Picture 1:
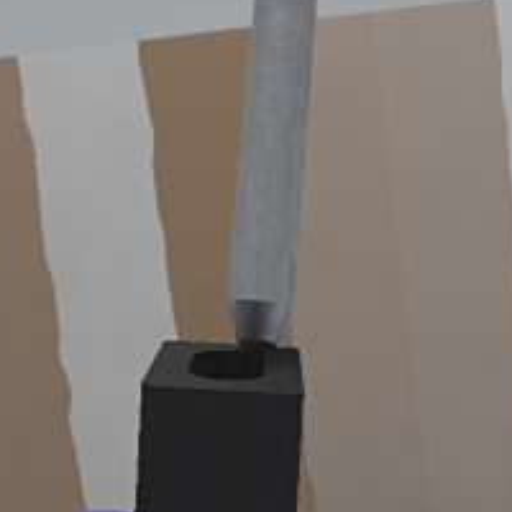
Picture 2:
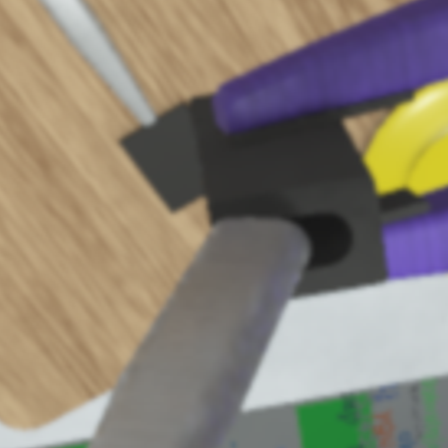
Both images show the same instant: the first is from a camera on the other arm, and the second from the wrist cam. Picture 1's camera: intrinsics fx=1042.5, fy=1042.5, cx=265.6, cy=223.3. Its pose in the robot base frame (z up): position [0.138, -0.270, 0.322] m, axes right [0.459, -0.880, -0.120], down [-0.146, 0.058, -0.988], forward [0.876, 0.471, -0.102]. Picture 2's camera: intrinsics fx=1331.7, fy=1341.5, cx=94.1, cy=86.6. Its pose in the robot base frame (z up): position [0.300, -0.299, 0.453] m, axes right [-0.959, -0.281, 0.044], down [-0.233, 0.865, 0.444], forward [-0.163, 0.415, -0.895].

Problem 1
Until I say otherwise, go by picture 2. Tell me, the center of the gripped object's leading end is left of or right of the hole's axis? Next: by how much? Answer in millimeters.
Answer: 4.2 mm left
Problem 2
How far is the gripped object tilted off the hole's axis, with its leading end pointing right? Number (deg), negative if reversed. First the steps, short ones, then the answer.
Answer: Leading end at (264, 233)
50 mm back along its center line: (163, 423)
If it were straight, that would be at (318, 422)
The difference has a component of 149.3 px left
At about 9.5 px/mm, that's 149.3 / 9.5 = 15.7 mm
Its tail end leans asin(15.7 / 50) = 18° that way, so its leading end points right
Answer: 18
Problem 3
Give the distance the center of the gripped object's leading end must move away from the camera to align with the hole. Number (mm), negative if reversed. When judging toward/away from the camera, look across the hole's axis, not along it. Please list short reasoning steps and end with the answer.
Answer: Picture 2: leading end at (264, 233), hole at (299, 243)
Picture 1: leading end at (257, 344), hole at (227, 364)
Let g be the gap along the axis, d the offset away from picture 2's camera, and s the offset to the right in picture 2
s ≈ -4.2 mm
In picture 2 it looks -2.9 mm out along the axis: 0.42 g + 0.91 d + 0.02 s = -2.9
In picture 1 it looks 2.5 mm out along the axis: 0.98 g - 0.02 d - 0.22 s = 2.5
Solving: g = 1.5 mm, d = -3.8 mm
Answer: 3.8
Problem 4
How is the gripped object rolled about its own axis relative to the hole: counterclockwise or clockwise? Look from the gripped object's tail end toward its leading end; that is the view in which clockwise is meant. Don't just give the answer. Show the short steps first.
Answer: Across its leading end, its midline runs from (234, 231) to (294, 234)
Matched to the hole, that would run from (235, 234) to (294, 231)
So it's rolled about 6° clockwise
Answer: Clockwise
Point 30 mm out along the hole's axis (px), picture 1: (242, 97)
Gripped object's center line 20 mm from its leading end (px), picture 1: (271, 181)
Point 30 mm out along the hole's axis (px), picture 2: (333, 344)
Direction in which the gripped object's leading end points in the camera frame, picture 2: [0.33, -0.30, 0.89]
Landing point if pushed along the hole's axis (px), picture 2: (263, 228)
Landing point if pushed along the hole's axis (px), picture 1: (256, 357)
